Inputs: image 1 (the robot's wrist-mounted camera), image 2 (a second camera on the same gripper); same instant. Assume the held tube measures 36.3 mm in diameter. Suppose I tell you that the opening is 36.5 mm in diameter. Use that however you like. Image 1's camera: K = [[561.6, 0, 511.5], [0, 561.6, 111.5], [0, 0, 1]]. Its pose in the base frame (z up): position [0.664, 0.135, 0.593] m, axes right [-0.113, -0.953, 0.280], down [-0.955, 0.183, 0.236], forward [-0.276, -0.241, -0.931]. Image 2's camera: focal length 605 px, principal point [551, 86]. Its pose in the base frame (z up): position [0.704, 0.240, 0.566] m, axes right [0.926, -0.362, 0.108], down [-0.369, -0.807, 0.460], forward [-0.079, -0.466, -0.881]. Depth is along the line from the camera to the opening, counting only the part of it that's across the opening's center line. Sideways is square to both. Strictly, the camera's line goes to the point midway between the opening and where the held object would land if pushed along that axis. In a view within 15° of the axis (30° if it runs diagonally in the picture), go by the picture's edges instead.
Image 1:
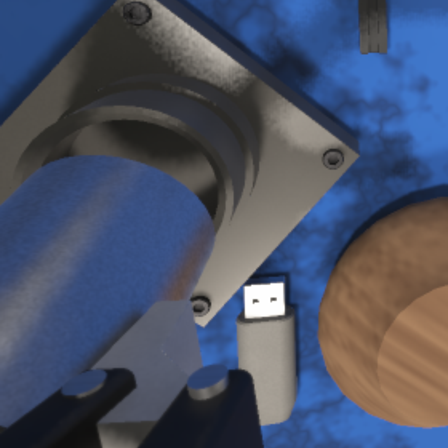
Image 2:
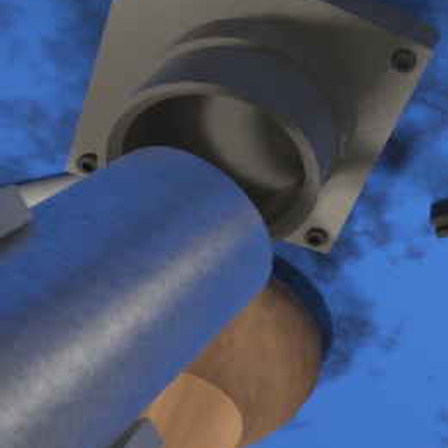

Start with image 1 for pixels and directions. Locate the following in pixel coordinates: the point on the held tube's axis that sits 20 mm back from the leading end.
[64, 305]

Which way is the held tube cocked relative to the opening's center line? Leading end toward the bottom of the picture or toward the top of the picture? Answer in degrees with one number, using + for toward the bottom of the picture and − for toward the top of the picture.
-17.5

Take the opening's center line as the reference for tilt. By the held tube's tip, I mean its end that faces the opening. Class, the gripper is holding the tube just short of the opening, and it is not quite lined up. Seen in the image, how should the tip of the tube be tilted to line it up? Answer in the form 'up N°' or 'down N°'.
down 17.5°

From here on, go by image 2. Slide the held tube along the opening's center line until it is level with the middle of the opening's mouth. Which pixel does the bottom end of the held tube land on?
[216, 185]

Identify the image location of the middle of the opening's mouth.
[212, 173]

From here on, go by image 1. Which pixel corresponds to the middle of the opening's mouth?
[128, 199]

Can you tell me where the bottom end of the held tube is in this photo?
[120, 226]

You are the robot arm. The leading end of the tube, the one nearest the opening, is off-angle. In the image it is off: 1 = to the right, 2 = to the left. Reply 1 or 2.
1

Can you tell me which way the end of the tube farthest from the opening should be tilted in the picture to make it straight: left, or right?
Right

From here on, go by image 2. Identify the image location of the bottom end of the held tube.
[189, 229]

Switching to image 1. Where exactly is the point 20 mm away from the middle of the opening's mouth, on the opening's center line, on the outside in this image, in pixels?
[91, 238]

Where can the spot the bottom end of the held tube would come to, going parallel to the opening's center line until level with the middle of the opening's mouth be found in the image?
[143, 200]

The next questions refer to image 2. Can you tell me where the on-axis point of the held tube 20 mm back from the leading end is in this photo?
[95, 301]

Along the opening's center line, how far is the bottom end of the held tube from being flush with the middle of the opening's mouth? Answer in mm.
14.3 mm

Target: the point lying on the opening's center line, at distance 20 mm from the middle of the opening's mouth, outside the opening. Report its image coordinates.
[170, 238]

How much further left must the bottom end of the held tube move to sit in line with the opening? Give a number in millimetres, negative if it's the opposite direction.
+2.0

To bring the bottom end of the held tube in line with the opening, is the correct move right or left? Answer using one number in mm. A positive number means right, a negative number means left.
-2.0
